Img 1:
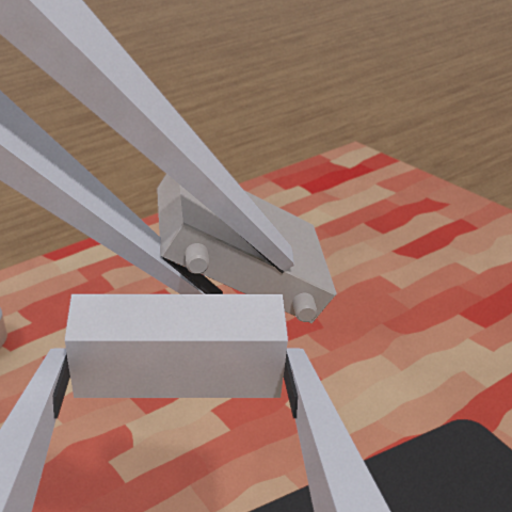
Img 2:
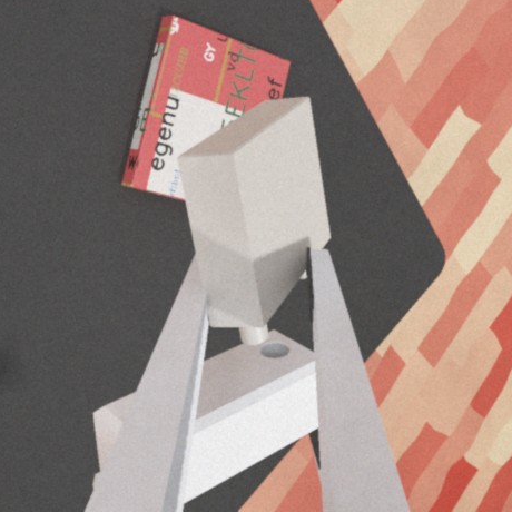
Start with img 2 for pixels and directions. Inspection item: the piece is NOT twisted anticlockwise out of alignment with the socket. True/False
False

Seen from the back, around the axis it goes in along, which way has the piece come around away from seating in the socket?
Counterclockwise

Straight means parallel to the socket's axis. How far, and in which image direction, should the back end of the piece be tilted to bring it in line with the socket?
7° to the right

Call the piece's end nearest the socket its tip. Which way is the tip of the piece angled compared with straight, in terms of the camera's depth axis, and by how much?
Toward the camera, 4°

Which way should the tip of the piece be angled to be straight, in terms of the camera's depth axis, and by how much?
Away from the camera, 4°

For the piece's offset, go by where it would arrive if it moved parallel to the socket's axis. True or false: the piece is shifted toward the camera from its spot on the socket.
False

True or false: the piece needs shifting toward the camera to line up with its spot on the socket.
True

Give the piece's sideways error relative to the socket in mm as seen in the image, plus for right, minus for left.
+14.7 mm

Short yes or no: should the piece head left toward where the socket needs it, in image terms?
Yes

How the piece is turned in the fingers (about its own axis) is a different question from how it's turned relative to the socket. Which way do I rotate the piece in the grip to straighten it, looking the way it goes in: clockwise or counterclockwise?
counterclockwise

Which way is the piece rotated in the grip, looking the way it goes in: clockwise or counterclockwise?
clockwise
